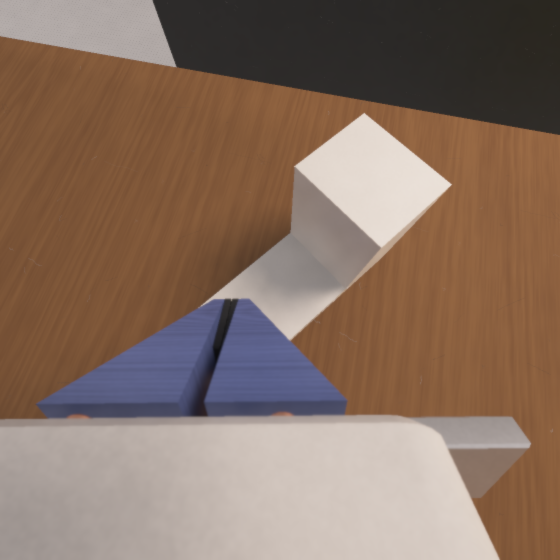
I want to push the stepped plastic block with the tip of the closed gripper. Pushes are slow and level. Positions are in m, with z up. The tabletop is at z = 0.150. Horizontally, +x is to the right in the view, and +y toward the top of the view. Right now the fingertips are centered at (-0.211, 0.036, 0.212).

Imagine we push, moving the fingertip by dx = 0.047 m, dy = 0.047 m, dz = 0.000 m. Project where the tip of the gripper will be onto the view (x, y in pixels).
(356, 194)

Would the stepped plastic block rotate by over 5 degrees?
No.

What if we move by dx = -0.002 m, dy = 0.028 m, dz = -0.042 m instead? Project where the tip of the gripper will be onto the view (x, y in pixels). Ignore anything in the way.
(245, 273)

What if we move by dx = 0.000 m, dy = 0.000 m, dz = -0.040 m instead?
(247, 324)

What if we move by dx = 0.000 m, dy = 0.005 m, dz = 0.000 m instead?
(234, 296)

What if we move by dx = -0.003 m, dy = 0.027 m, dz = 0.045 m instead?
(192, 161)
